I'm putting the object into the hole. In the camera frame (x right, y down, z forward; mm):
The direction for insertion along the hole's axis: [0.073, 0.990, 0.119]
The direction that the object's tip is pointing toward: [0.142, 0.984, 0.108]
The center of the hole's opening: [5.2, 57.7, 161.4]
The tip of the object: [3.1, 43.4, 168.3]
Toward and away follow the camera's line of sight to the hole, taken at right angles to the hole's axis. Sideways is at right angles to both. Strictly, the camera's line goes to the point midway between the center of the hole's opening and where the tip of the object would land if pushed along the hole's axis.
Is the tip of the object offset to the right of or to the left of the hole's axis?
Left

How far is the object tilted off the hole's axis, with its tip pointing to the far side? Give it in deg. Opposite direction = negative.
-1

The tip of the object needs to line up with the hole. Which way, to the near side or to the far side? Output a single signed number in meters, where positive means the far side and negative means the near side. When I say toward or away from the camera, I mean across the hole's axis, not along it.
-0.0086

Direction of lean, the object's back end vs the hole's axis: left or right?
Left
